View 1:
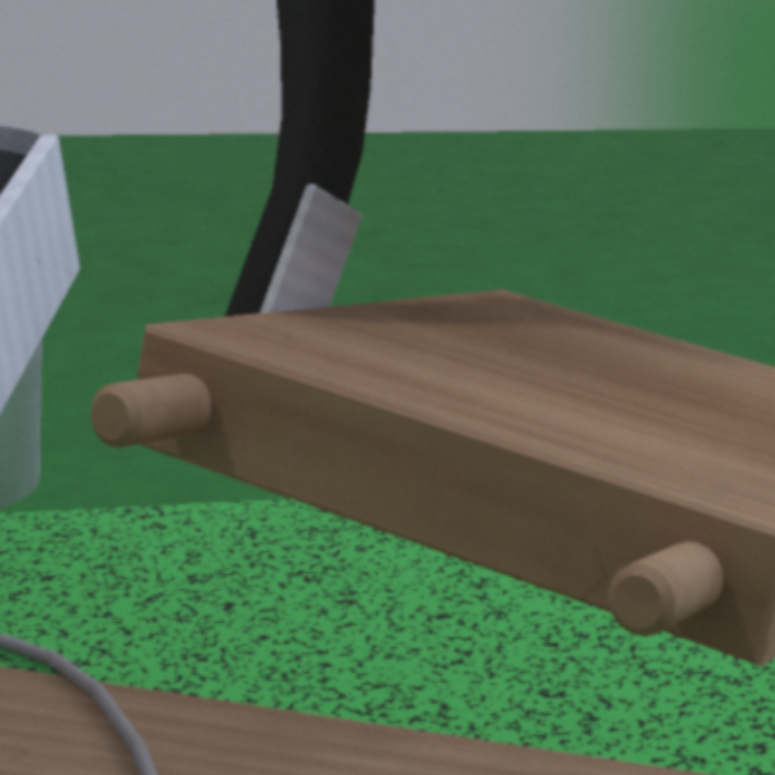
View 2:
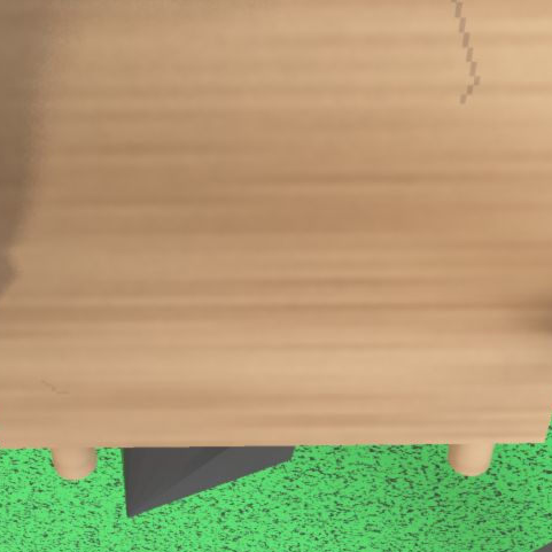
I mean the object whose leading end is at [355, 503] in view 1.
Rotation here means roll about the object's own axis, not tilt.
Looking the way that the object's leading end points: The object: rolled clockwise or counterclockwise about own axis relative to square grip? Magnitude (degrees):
Counterclockwise, 0.4°
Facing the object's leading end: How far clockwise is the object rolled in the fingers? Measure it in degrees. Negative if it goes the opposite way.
0.4
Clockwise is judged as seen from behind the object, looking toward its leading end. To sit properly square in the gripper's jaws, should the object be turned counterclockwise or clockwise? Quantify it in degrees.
Clockwise, 0.4°
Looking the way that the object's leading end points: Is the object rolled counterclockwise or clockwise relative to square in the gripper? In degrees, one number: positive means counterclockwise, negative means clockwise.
0.4
